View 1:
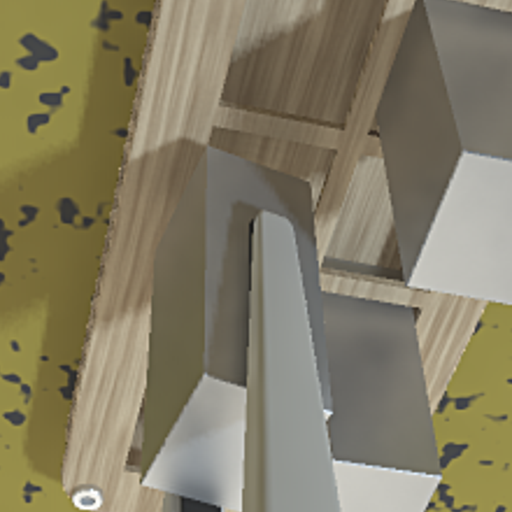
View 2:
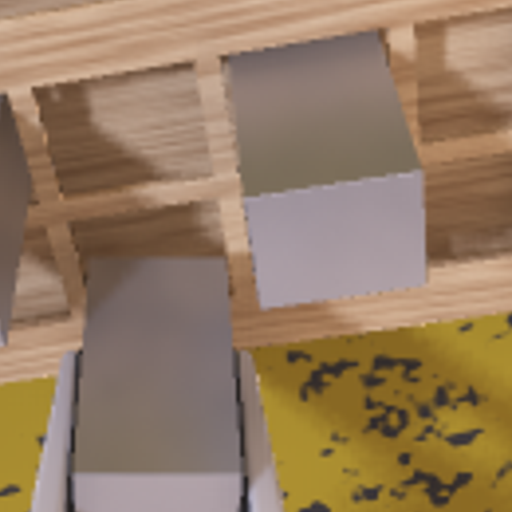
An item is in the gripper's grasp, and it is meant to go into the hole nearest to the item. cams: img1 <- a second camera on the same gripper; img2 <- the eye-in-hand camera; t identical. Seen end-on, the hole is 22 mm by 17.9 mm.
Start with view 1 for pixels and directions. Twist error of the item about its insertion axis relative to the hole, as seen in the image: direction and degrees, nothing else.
clockwise 10°
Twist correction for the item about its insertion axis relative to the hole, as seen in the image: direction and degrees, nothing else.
counterclockwise 10°
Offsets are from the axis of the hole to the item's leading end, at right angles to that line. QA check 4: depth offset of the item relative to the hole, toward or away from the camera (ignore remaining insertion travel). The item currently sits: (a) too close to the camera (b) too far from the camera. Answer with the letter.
a
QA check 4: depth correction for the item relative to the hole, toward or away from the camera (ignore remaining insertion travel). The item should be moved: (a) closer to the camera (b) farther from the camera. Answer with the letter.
b
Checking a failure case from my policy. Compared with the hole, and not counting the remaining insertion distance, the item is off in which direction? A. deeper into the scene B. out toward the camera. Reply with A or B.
B
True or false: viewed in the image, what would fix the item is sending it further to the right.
True
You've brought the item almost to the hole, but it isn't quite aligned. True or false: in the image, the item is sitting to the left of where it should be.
True
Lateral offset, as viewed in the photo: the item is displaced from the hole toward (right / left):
Left
